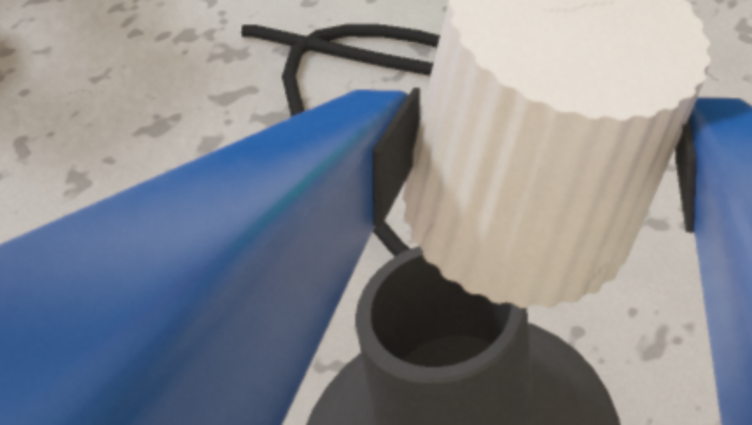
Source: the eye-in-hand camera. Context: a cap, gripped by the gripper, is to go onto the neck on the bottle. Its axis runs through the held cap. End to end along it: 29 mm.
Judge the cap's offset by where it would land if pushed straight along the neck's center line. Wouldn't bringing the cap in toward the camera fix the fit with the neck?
No

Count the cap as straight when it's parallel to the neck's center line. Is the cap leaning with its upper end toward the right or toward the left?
Its upper end is leaning toward the right.

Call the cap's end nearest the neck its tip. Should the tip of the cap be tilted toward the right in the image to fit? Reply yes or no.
yes

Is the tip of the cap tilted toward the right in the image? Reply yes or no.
no

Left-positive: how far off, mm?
-10.4 mm

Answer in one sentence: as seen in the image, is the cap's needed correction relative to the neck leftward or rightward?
Its needed correction is leftward.

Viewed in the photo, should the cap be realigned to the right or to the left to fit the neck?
Left
